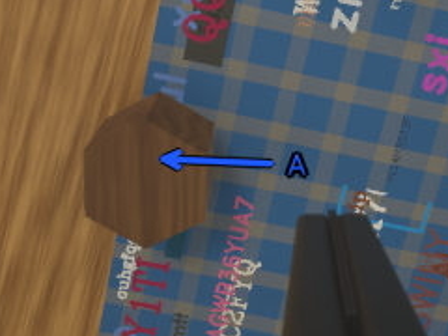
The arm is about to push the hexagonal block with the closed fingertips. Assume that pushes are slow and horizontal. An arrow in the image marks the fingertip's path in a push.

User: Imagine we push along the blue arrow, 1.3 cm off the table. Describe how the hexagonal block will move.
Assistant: It slides along with almost no turn.
